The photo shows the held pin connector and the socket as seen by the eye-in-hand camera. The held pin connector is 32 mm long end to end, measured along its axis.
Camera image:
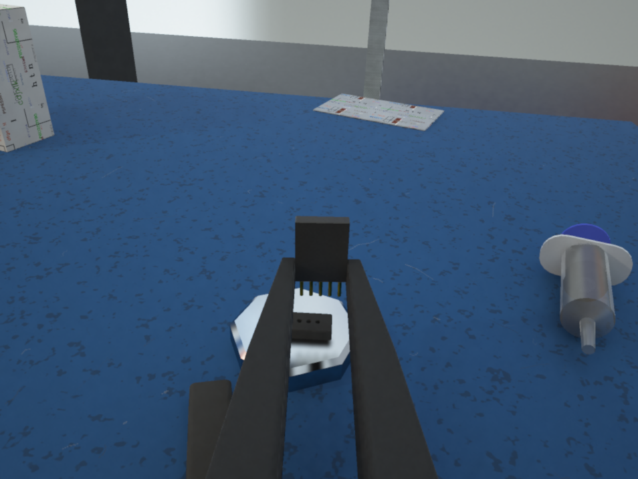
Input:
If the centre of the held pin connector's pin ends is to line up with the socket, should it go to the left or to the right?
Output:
left
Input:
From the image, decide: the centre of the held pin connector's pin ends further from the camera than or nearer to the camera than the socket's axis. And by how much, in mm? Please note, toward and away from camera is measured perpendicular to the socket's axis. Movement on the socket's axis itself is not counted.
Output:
further, 2.3 mm
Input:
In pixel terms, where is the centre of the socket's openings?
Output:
(299, 320)
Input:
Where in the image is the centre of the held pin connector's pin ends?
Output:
(320, 295)
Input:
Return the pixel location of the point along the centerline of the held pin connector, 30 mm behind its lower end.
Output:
(322, 224)
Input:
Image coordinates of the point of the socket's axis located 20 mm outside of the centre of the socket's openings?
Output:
(300, 277)
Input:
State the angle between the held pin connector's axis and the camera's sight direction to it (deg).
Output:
53°
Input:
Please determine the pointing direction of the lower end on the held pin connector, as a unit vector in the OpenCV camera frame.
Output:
[-0.02, 0.86, 0.51]
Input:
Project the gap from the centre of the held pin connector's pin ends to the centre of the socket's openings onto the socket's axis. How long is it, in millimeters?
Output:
10.7 mm
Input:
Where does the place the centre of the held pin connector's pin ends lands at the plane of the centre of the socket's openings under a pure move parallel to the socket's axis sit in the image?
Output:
(319, 317)
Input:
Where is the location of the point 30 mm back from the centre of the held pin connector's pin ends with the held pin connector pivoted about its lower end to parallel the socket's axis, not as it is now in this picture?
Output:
(324, 224)
